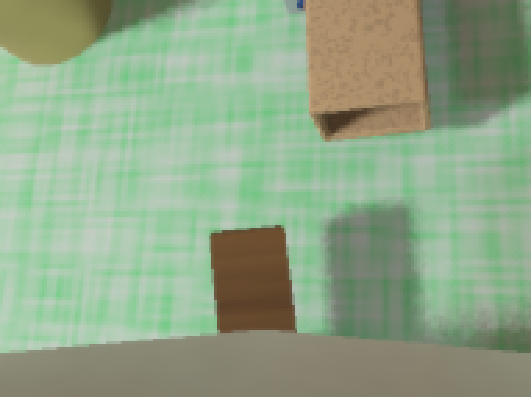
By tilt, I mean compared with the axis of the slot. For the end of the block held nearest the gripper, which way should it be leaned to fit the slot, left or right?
left

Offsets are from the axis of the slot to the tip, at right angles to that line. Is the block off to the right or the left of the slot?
It's off to the left.

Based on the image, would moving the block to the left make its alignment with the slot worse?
Yes
